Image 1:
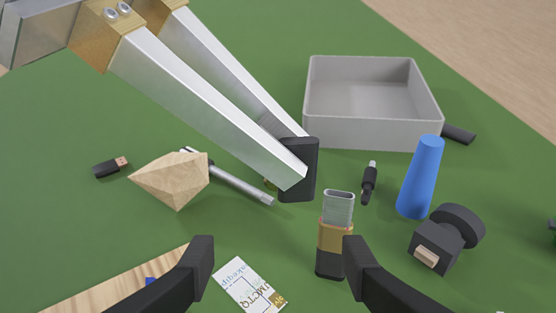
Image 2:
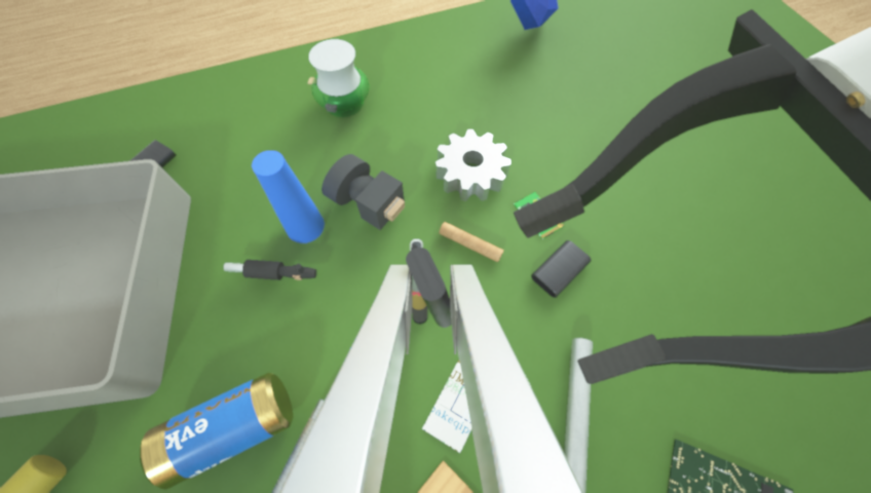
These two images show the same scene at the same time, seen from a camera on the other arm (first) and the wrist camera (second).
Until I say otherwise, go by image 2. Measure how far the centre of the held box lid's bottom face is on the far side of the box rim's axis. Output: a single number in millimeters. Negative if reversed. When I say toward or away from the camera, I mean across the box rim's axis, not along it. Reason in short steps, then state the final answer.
Image 2: bottom at (439, 304), box rim at (416, 256)
Image 1: bottom at (295, 197), box rim at (339, 194)
Let g be the gap along the axis, d the offset away from image 2's camera, and s the offset to the right in image 2
s ≈ 9.2 mm
In image 2 it looks -20.5 mm out along the axis: 0.42 g + 0.91 d - 0.06 s = -20.5
In image 1 it looks -5.3 mm out along the axis: 0.73 g - 0.01 d - 0.68 s = -5.3
Solving: g = 1.0 mm, d = -22.4 mm
Answer: -22.4

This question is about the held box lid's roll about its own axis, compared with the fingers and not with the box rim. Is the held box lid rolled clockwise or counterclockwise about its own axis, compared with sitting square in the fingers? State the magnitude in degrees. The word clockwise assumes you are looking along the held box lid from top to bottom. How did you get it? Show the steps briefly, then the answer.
Across its bottom, its midline runs from (429, 309) to (448, 299)
Square in the fingers, that would run from (428, 304) to (449, 304)
So it's rolled about 24° counterclockwise
Answer: 24° counterclockwise

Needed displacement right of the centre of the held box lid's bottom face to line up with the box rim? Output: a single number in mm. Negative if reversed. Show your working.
Bottom at (439, 304), box rim at (416, 256)
Gap along the axis ≈ 1.1 mm
Pushed straight on, it lands at (439, 305)
Its miss has a component of 21.5 px right
Scale that way ≈ 2.34 px/mm
Offset = 21.5 / 2.34 = 9.2 mm
Answer: -9.2

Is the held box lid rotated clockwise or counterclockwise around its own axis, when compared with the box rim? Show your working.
Across its bottom, its midline runs from (429, 309) to (448, 299)
Matched to the box rim, that would run from (428, 304) to (449, 304)
So it's rolled about 24° counterclockwise
Answer: Counterclockwise

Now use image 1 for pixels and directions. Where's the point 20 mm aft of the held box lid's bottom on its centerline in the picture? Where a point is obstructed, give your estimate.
(297, 166)

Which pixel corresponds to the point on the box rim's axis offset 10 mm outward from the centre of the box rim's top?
(340, 180)

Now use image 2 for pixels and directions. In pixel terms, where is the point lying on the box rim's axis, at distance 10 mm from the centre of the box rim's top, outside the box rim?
(415, 246)

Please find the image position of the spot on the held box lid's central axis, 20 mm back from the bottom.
(431, 288)

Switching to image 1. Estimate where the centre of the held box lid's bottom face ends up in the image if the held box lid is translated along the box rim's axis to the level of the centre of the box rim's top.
(295, 199)

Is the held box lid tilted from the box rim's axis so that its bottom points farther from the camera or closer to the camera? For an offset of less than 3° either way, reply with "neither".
Closer

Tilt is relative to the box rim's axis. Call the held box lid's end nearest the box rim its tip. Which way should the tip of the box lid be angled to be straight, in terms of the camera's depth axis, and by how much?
Away from the camera, 9°
